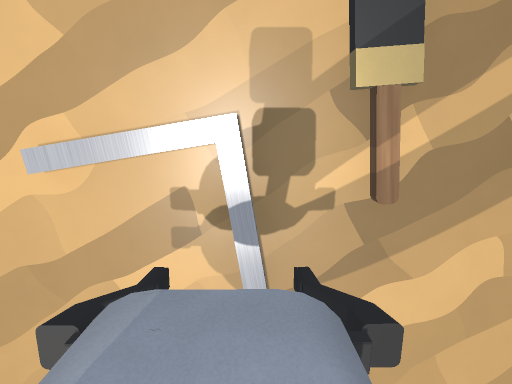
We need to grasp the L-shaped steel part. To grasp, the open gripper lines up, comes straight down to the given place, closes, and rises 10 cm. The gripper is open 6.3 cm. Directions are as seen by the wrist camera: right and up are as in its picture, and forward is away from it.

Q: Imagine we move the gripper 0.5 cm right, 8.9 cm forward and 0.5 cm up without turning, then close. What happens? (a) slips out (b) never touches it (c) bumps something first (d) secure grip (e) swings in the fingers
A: e

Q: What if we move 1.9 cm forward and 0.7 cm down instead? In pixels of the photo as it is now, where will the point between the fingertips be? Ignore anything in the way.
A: (234, 279)

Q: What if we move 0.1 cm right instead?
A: (234, 276)

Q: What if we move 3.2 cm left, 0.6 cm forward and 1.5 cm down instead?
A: (171, 302)

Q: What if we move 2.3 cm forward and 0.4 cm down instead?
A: (235, 271)

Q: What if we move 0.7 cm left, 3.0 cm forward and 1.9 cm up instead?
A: (223, 230)

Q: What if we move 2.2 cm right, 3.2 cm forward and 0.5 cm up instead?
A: (272, 253)
